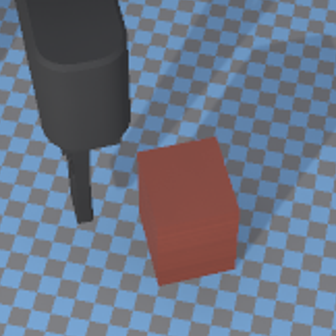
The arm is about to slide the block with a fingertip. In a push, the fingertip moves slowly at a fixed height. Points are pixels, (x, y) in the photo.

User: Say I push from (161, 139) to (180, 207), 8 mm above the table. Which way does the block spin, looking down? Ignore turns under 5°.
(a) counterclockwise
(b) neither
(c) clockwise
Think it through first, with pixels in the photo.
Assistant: In the photo, it goes mostly down.
The center of mass is at (187, 211). Projected to the push's height, it's at (186, 231).
The push's line passes through the center of mass.
Pushing down, through the center of mass, slides it with almost no turn.
Answer: b
